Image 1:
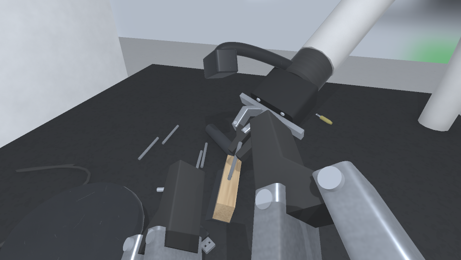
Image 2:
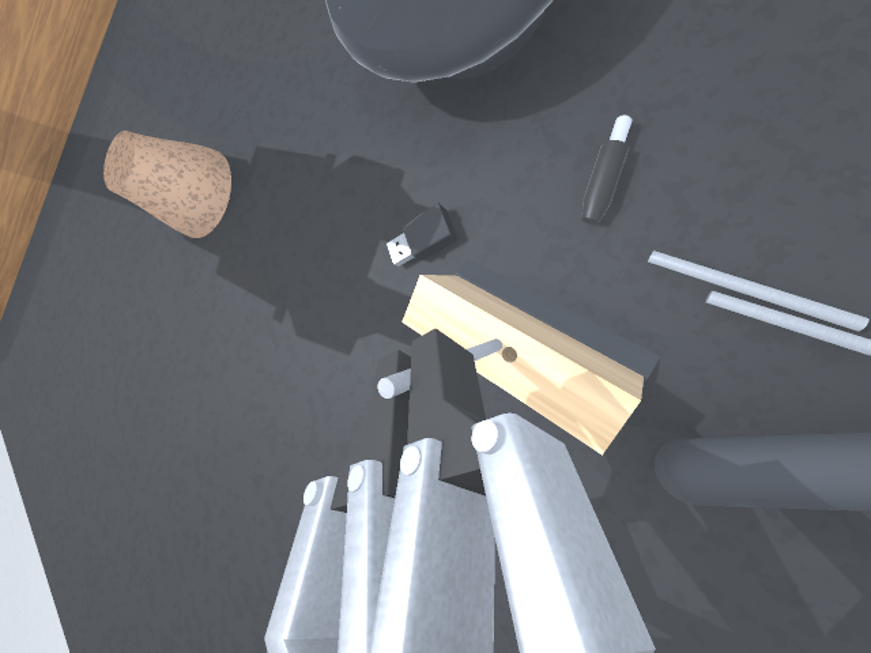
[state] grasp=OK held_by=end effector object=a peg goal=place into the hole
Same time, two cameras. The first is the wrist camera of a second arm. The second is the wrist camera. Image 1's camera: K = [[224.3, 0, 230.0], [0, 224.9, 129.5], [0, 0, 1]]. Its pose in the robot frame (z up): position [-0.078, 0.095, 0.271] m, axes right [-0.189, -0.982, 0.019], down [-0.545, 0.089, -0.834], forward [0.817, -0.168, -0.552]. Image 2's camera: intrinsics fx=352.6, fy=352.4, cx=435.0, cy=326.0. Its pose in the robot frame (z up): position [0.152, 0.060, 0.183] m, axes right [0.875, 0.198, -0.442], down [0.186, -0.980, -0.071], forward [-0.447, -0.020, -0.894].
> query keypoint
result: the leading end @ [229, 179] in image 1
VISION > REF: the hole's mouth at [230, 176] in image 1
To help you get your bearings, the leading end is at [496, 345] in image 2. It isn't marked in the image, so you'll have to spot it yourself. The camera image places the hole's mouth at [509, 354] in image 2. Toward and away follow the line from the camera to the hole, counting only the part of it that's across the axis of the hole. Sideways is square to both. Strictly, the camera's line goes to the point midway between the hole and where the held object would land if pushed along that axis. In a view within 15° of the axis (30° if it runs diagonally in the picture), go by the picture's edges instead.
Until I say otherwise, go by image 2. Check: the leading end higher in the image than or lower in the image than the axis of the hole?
Higher

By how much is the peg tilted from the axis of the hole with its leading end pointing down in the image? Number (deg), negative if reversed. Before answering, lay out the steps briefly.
Leading end at [496, 345]
50 mm back along its center line: [410, 378]
If it were straight, that would be at [410, 378]
The difference has a component of 0.0 px down in the image
At about 4.53 px/mm, that's 0.0 / 4.53 = 0.0 mm
Its back end leans asin(0.0 / 50) = 0° that way
Answer: 0

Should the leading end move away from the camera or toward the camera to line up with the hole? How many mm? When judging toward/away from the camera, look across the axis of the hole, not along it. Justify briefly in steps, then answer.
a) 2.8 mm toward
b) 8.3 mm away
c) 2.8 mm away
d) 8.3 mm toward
Image 2: leading end at [496, 345], hole at [509, 354]
Image 1: leading end at [229, 179], hole at [230, 176]
Let g be the gap along the axis, d the offset away from image 2's camera, and s the offset downward in image 2
s ≈ -4.7 mm
In image 2 it looks 2.4 mm out along the axis: 0.38 g + 0.92 d + 0.05 s = 2.4
In image 1 it looks -3.8 mm out along the axis: 0.7 g - 0.37 d + 0.61 s = -3.8
Solving: g = 0.1 mm, d = 2.8 mm
Answer: a

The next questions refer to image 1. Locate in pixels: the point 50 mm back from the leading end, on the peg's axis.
[238, 148]

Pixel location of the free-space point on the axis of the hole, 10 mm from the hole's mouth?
[231, 170]

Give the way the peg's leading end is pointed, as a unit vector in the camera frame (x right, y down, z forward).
[-0.22, 0.80, 0.56]

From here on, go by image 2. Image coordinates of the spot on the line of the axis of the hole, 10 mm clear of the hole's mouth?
[498, 360]

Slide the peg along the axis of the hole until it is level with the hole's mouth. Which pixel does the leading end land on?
[496, 345]

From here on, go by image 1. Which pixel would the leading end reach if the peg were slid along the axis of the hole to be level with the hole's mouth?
[229, 179]
